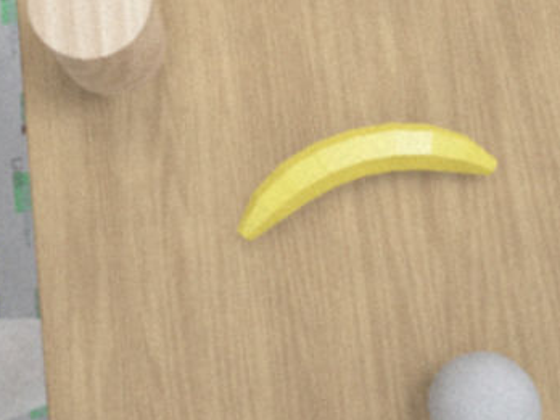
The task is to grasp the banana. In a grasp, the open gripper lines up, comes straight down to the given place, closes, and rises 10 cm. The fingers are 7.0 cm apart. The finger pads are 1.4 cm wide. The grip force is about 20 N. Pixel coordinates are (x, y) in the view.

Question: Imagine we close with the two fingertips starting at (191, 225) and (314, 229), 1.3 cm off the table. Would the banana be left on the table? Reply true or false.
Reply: true
